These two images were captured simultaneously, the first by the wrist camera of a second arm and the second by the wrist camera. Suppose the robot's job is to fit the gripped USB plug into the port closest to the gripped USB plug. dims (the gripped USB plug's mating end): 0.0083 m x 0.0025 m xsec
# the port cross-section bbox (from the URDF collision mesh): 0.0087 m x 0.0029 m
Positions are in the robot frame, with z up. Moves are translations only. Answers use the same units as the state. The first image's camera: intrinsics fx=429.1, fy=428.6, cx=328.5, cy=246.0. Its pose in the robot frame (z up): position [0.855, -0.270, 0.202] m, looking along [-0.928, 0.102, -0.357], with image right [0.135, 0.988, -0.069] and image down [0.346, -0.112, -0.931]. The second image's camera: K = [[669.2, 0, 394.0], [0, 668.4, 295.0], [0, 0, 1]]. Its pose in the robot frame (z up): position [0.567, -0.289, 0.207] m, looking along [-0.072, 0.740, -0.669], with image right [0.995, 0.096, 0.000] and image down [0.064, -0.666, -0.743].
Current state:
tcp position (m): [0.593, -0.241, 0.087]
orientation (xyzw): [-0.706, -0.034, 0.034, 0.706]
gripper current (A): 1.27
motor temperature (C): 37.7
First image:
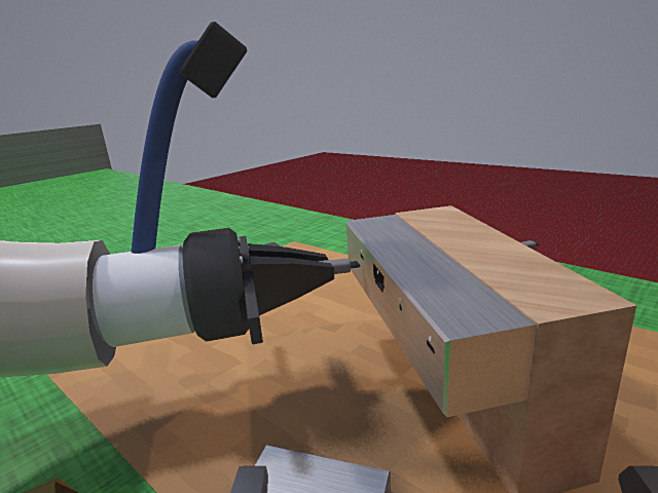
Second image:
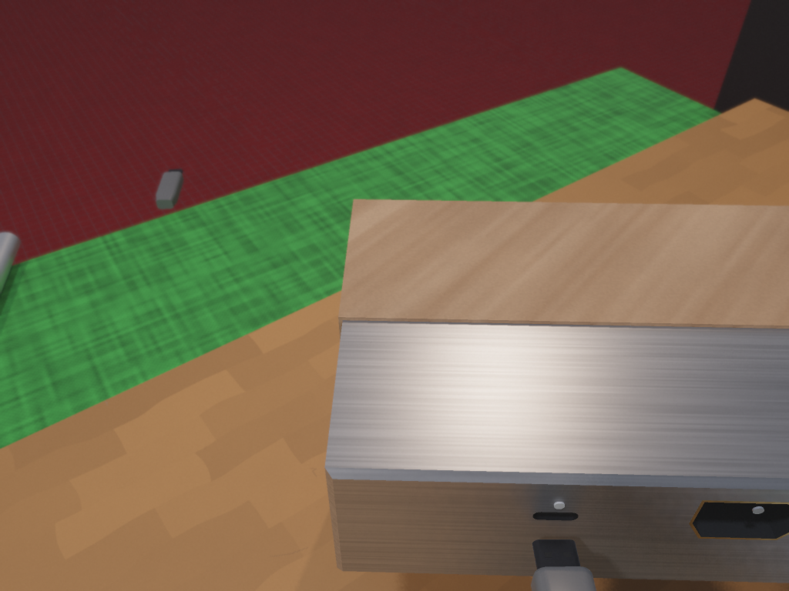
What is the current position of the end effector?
[0.593, -0.241, 0.087]

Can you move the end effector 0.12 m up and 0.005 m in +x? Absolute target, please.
[0.598, -0.241, 0.207]
